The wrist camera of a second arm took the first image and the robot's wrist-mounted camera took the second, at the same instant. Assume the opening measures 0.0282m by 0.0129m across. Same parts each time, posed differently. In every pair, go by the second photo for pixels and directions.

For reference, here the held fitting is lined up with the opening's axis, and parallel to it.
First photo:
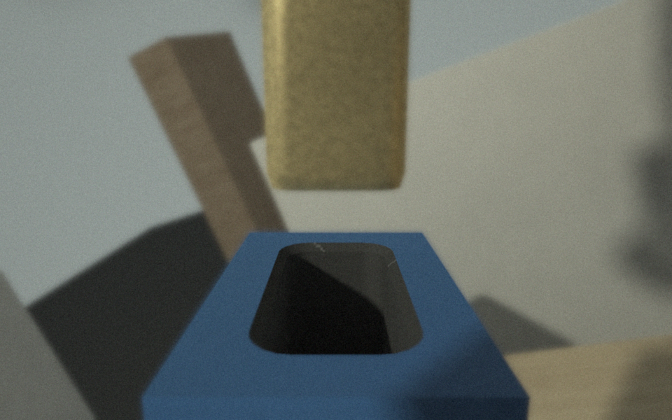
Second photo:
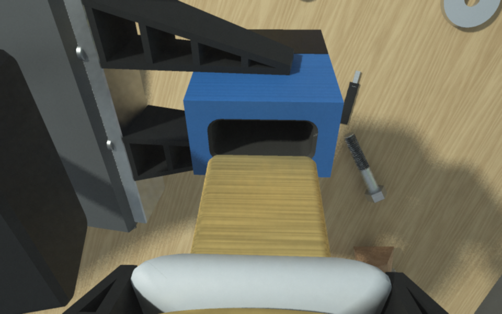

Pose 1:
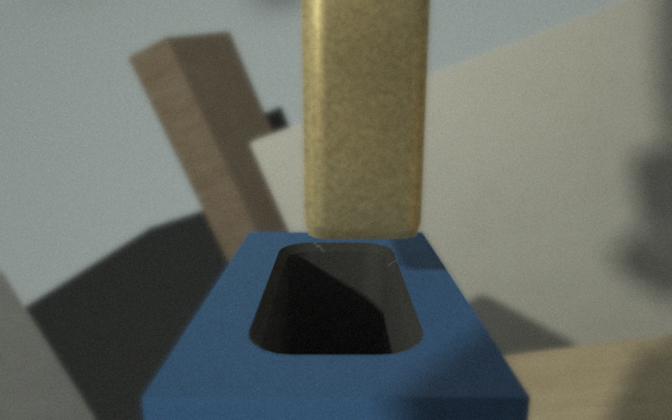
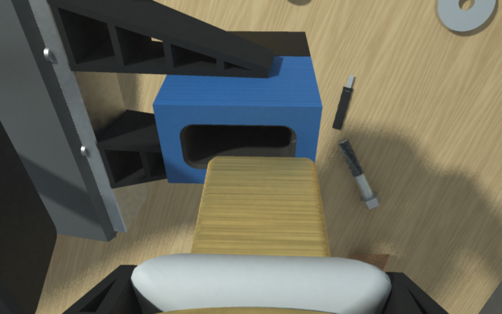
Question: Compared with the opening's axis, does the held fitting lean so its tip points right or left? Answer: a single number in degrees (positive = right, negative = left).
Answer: 0

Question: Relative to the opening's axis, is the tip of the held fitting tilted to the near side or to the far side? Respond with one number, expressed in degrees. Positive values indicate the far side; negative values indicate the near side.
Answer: 0

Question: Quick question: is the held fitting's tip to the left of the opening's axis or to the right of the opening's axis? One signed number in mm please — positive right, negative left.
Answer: 6.4
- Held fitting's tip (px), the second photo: (261, 173)
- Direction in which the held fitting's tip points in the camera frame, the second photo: [0.03, -0.63, 0.78]
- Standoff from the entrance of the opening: 6.7 mm
